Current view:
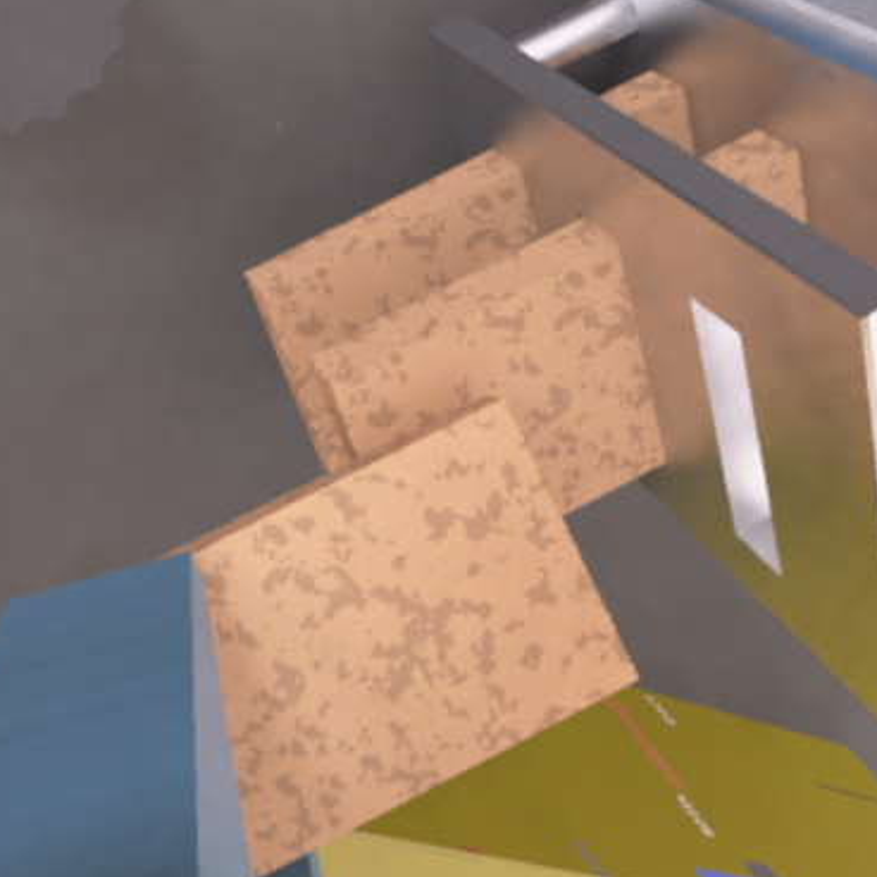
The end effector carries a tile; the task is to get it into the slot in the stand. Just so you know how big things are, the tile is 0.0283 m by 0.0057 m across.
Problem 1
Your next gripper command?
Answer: Turn the tile 31 deg clockwise, as seen from its rear end. Shift the tile 6.9 mm to the near side. Then guide it straight in.
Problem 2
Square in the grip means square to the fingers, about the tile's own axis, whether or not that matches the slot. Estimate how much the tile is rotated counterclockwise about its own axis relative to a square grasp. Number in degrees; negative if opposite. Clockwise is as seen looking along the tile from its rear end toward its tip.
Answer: 31
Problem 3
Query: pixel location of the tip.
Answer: [561, 533]
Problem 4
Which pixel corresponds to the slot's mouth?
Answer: [737, 442]
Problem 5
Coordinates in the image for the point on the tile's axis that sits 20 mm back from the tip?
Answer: [368, 632]
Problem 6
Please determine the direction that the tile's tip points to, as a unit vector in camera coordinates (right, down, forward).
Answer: [0.90, -0.44, 0.08]
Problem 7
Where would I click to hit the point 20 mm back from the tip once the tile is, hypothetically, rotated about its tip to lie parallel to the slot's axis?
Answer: [368, 632]
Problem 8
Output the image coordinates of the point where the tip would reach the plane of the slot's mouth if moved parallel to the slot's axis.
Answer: [713, 454]
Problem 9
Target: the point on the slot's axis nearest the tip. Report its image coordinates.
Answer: [577, 525]
